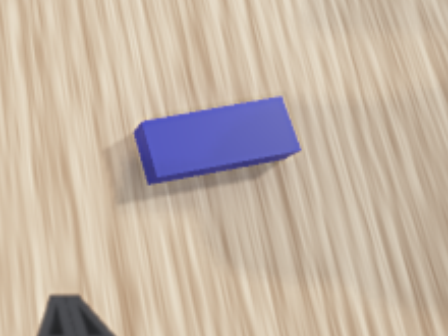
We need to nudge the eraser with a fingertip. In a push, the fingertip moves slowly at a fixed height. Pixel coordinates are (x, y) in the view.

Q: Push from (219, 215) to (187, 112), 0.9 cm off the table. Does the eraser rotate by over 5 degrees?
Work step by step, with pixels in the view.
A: In the view, it goes mostly up.
The center of mass is at (214, 140).
The push's line passes left of the center of mass.
Pushing up, left of the center of mass, turns it clockwise.
Answer: Yes.
